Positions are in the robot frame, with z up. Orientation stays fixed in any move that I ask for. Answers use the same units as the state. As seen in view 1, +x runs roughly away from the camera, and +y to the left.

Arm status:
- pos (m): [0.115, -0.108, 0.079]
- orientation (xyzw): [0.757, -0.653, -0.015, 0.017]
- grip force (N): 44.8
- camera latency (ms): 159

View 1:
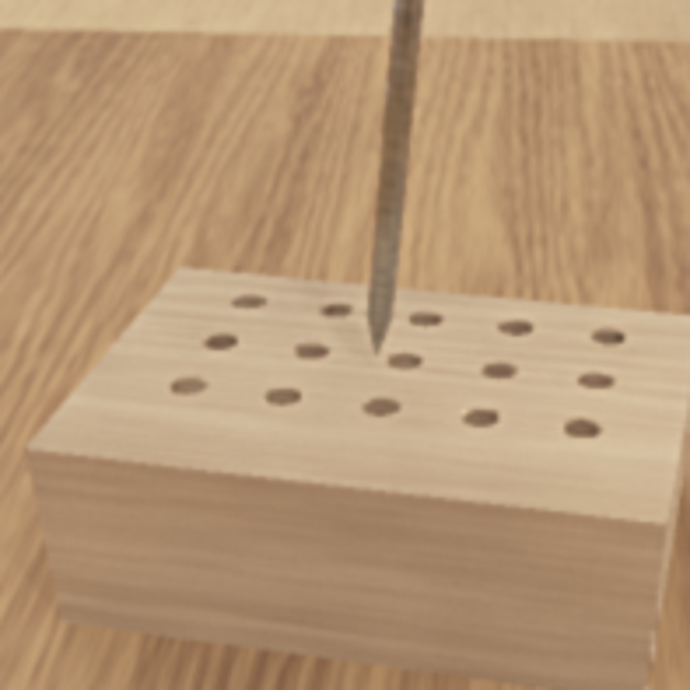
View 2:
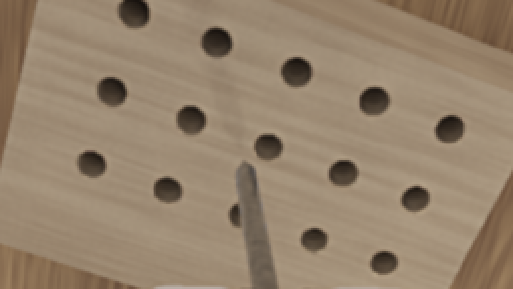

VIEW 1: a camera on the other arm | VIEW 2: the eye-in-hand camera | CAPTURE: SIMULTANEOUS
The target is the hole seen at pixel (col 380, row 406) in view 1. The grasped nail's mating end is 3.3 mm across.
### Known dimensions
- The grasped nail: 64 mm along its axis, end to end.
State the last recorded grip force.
44.8 N

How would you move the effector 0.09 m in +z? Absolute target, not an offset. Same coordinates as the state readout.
[0.115, -0.108, 0.169]
